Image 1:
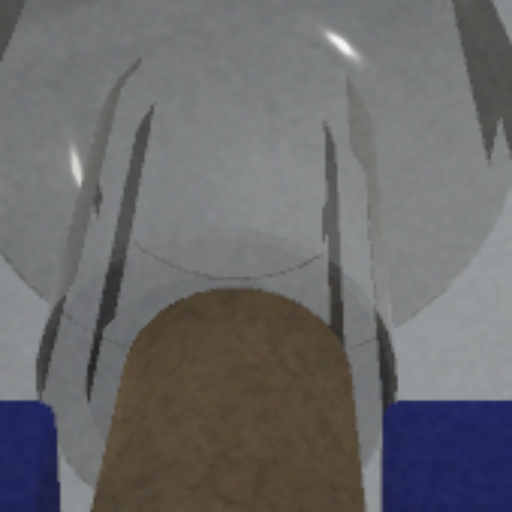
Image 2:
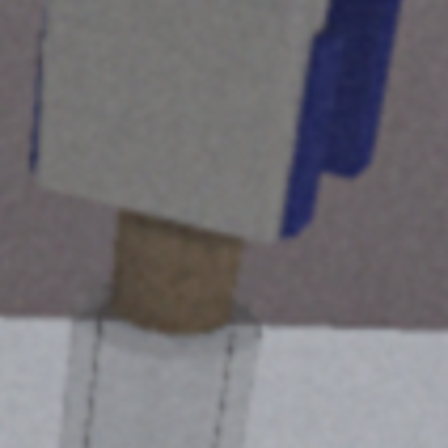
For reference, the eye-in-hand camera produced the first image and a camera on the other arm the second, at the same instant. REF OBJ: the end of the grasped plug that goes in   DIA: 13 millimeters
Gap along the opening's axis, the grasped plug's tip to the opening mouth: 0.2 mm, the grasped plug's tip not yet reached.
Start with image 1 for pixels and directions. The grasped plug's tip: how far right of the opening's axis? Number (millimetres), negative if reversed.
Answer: +1.1
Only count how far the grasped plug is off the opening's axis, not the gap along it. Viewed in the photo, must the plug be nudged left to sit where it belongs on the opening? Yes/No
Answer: Yes
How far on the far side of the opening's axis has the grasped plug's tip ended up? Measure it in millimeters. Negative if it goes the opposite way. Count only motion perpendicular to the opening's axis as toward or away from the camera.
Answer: -0.3
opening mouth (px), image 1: (216, 389)
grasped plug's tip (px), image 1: (237, 387)
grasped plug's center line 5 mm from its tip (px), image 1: (233, 453)
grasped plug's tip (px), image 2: (170, 310)
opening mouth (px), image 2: (167, 315)
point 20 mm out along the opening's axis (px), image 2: (193, 125)
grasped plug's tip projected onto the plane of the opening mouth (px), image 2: (169, 311)
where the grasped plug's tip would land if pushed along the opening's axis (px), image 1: (237, 385)
